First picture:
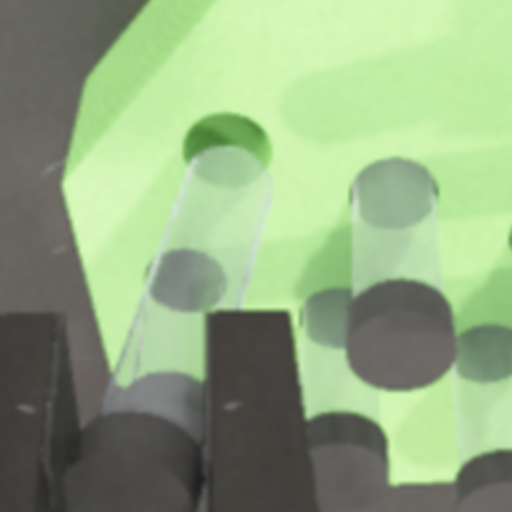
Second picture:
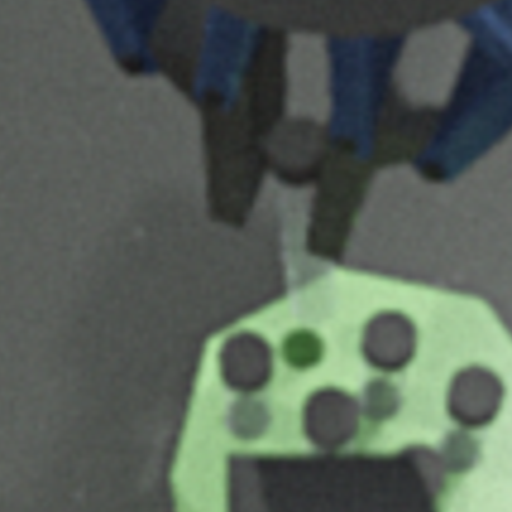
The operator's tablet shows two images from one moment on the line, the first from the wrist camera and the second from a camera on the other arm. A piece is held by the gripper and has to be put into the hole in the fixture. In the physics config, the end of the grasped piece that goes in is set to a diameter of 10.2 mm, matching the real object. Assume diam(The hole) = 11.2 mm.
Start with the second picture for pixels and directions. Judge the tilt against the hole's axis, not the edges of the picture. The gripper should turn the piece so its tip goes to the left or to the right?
So the tip goes to the left.
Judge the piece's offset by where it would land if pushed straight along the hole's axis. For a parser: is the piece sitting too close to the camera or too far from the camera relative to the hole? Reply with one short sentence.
It is too far from the camera.
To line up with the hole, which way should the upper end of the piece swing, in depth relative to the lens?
Toward the lens
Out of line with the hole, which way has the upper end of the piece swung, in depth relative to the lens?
Away from the lens
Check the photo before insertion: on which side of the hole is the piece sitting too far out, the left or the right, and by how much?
The right, 2.2 mm
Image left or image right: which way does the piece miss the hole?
Image right
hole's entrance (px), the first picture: [227, 151]
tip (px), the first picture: [230, 181]
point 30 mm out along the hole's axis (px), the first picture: [212, 310]
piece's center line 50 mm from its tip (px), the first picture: [134, 482]
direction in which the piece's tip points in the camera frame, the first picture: [0.16, -0.67, 0.72]
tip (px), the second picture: [315, 308]
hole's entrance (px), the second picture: [302, 348]
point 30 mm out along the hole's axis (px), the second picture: [306, 278]
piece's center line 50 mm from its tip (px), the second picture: [298, 151]
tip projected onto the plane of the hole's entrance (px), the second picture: [313, 335]
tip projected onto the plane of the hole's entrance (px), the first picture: [235, 122]
